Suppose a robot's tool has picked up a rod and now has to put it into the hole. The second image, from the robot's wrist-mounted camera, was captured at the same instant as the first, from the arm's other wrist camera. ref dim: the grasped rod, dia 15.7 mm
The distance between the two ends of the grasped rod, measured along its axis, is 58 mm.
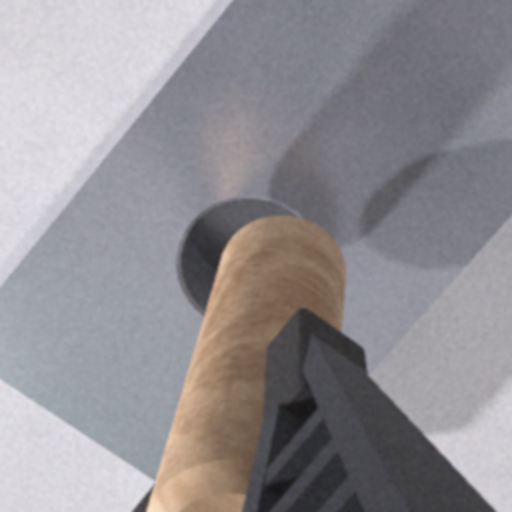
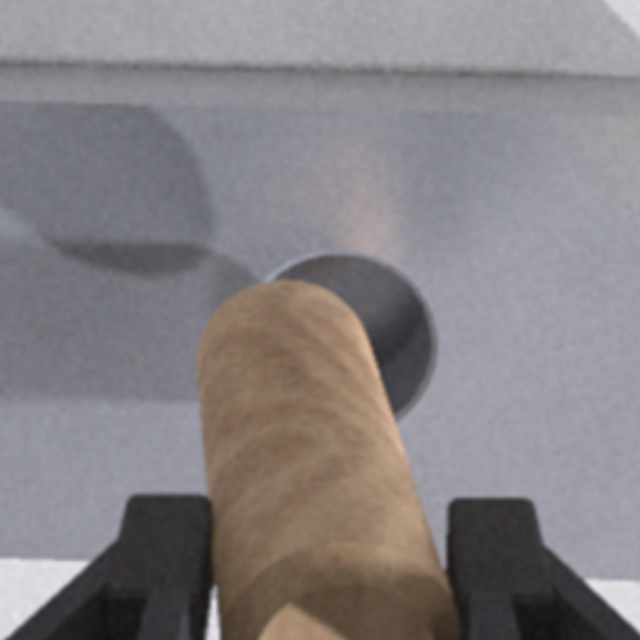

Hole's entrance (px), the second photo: (336, 347)
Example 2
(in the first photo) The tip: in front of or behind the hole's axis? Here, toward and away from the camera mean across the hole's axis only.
In front
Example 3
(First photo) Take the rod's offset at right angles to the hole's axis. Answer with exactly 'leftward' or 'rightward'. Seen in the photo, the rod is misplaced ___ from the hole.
rightward
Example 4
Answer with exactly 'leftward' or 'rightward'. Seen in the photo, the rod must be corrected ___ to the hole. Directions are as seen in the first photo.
leftward
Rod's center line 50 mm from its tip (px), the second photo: (333, 610)
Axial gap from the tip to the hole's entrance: 8.1 mm
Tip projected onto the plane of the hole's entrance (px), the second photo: (283, 328)
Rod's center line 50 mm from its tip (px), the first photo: (240, 499)
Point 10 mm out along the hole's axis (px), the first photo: (247, 294)
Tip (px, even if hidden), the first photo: (284, 266)
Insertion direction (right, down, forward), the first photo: [-0.10, -0.31, 0.95]
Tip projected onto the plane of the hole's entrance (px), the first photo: (284, 243)
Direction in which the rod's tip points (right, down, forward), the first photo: [-0.02, -0.36, 0.93]
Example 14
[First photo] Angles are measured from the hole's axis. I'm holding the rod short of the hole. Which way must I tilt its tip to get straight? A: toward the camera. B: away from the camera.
B
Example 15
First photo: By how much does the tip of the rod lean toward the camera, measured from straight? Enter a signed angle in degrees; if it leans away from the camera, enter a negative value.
3.7°
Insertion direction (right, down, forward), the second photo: [0.06, -0.36, 0.93]
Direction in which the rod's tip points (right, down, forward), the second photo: [-0.04, -0.39, 0.92]
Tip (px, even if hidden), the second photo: (281, 355)
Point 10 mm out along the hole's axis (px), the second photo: (336, 382)
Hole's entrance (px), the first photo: (249, 264)
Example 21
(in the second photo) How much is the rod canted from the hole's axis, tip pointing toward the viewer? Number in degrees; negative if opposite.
1.4
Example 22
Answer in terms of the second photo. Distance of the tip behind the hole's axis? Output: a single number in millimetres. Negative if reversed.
-1.7
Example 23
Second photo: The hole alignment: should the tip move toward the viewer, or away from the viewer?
Away
